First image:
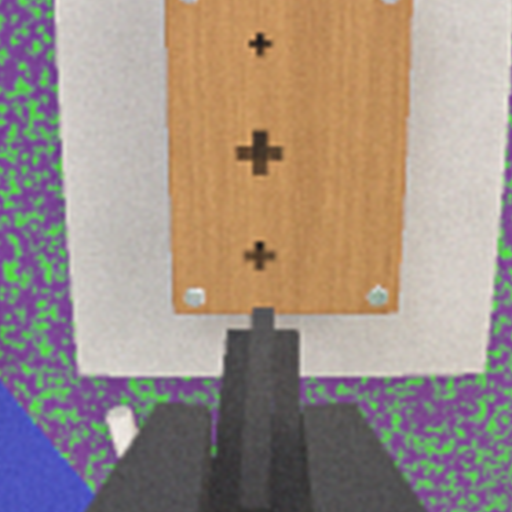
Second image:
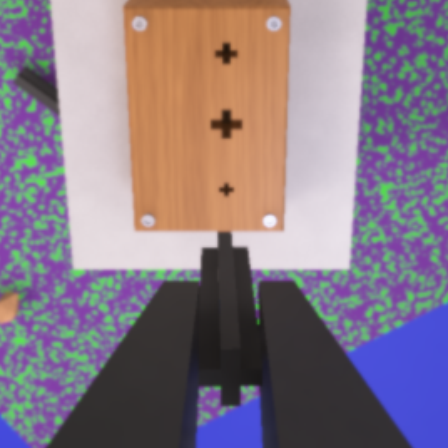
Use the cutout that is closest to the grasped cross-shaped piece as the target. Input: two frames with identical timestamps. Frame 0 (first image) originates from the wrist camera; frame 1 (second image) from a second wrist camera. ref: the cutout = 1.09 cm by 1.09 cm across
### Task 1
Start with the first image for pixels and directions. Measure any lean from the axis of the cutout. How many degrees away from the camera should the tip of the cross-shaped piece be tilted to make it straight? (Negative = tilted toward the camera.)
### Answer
4.9°
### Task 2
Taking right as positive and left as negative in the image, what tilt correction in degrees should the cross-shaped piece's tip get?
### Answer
-1.8°
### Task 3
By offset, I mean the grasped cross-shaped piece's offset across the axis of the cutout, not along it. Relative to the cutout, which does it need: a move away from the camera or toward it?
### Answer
toward
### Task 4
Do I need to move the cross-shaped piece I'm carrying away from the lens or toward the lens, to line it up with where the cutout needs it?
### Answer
I need to move it toward the lens.
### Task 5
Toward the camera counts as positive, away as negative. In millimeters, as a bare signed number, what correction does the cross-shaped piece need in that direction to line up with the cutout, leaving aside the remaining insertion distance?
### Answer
2.5
